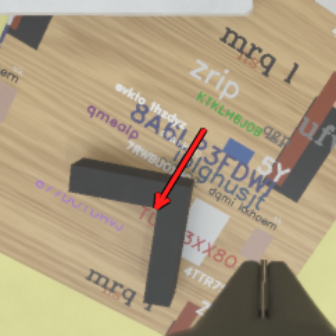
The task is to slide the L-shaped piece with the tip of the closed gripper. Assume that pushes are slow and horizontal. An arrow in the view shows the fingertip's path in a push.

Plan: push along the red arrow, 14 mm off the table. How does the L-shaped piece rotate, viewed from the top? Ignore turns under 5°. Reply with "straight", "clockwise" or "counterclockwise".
straight
